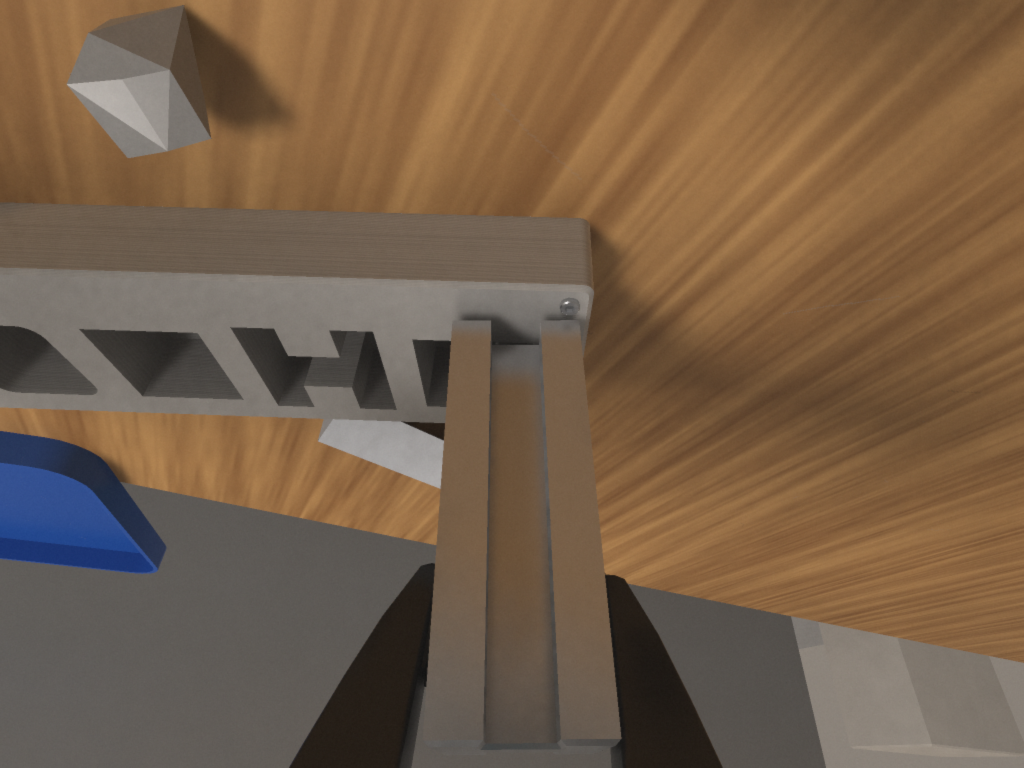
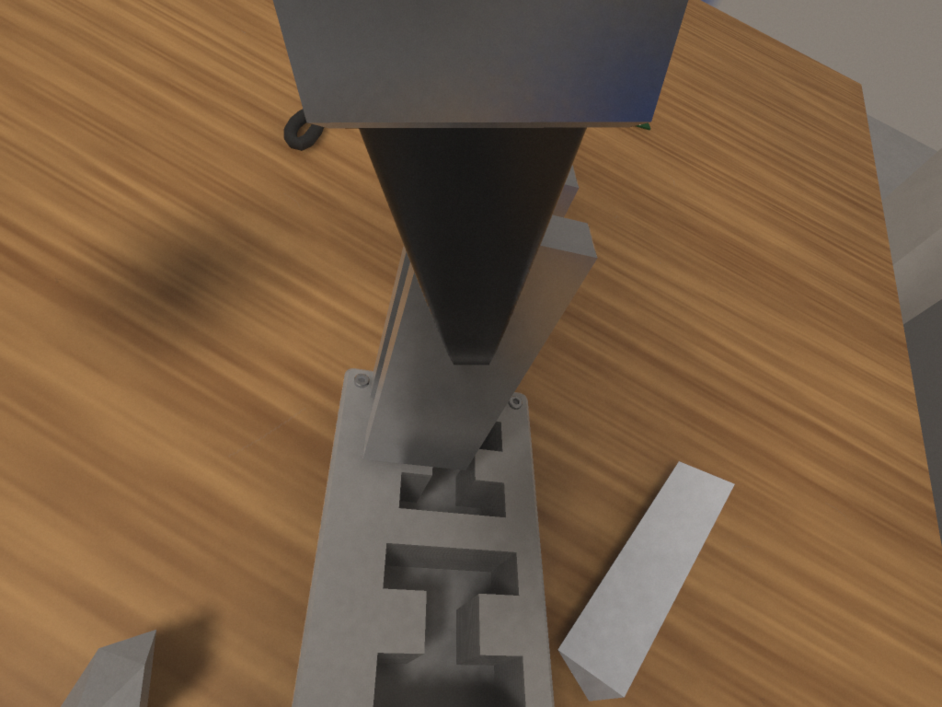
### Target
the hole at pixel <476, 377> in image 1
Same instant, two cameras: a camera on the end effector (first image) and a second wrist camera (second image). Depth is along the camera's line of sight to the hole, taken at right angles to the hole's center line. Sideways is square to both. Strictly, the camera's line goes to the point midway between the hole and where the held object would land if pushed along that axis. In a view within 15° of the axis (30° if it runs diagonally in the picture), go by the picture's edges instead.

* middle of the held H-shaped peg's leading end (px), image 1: [515, 356]
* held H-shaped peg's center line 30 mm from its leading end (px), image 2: [439, 364]
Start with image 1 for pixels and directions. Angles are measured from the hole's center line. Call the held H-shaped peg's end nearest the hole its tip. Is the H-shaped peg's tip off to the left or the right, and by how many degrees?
The left, 3°
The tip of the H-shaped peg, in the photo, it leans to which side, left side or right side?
left
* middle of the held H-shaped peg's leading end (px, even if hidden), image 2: [417, 421]
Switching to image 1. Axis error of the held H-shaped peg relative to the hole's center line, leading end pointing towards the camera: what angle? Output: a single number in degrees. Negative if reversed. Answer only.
0
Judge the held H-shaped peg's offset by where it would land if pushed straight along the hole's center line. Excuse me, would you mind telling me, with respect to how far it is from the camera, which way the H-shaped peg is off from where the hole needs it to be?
Too near the camera
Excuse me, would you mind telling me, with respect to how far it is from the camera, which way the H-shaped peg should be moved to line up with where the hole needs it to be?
Farther from the camera
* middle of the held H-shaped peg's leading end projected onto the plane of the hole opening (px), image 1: [515, 351]
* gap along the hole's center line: 1.9 mm
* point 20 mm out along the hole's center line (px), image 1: [470, 438]
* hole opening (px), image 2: [454, 461]
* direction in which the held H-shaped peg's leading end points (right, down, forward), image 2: [-0.28, 0.60, 0.75]
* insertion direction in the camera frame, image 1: [0.04, -0.82, 0.58]
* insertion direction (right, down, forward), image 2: [-0.28, 0.57, 0.77]
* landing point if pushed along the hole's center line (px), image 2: [415, 424]
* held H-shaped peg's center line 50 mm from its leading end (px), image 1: [517, 542]
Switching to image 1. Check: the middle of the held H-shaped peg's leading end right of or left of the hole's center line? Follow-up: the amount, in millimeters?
right, 10.3 mm
